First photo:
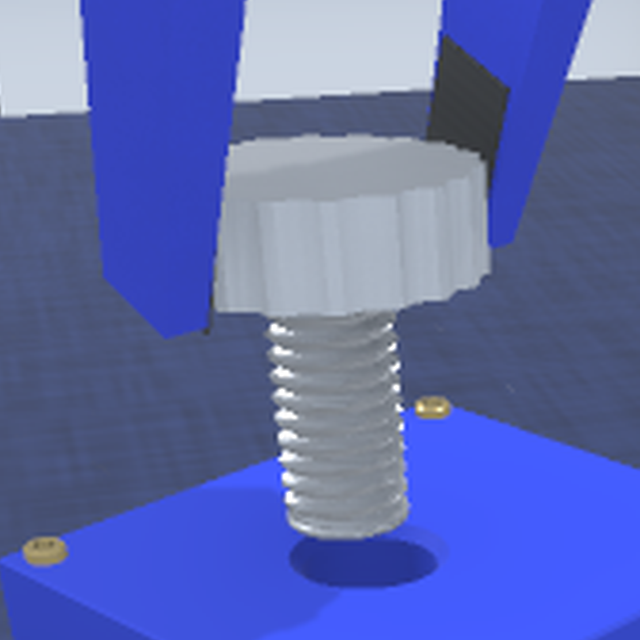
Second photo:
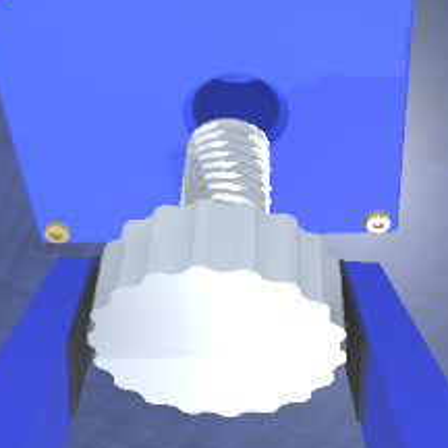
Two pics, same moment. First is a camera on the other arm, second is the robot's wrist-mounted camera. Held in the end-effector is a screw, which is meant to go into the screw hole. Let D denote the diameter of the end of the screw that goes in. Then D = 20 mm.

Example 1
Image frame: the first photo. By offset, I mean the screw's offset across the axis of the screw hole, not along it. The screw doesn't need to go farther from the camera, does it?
No, it doesn't.
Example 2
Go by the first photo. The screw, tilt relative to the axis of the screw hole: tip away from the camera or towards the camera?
Towards
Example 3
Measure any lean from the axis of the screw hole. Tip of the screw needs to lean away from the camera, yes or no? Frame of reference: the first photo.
Yes
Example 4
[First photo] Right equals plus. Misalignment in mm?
-2.8 mm
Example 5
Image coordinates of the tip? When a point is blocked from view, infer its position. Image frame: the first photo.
[348, 518]
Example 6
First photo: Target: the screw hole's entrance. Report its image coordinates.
[369, 554]
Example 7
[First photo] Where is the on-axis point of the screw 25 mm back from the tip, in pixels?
[334, 359]
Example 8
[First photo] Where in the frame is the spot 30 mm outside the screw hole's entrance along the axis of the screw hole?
[354, 364]
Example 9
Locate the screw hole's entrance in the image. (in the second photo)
[235, 115]
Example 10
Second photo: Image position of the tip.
[228, 146]
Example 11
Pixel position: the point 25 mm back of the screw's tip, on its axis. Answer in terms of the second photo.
[223, 230]
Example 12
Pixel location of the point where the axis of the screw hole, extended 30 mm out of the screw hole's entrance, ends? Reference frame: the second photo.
[234, 210]
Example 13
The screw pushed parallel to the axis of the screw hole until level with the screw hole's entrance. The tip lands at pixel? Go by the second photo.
[228, 137]
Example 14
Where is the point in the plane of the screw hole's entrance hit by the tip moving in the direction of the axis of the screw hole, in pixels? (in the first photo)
[350, 537]
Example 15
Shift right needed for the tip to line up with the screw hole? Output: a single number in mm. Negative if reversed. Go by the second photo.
1.5
